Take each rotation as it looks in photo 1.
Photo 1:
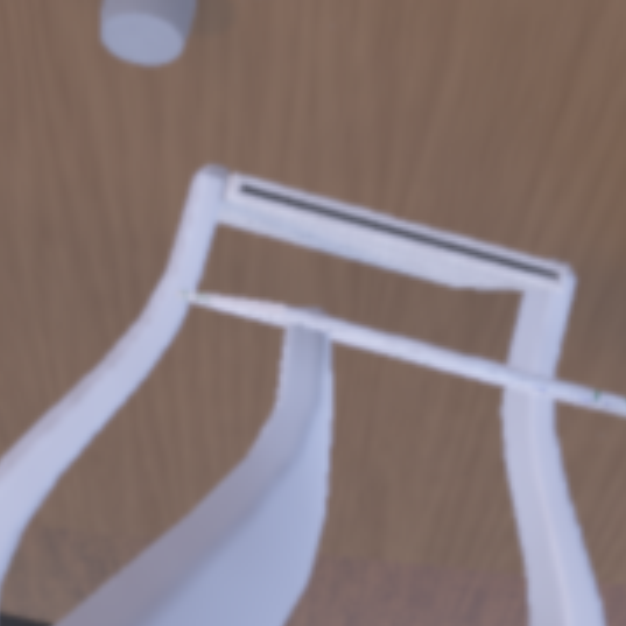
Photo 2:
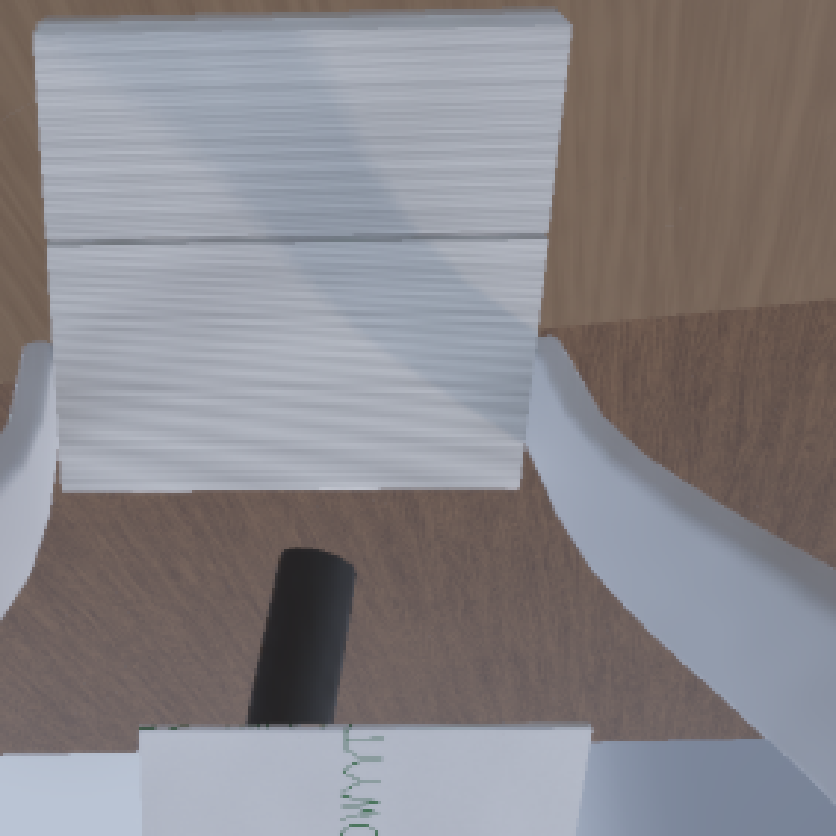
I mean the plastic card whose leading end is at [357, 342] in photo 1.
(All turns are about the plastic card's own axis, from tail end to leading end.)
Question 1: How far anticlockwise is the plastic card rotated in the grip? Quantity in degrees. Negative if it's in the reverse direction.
-15.9
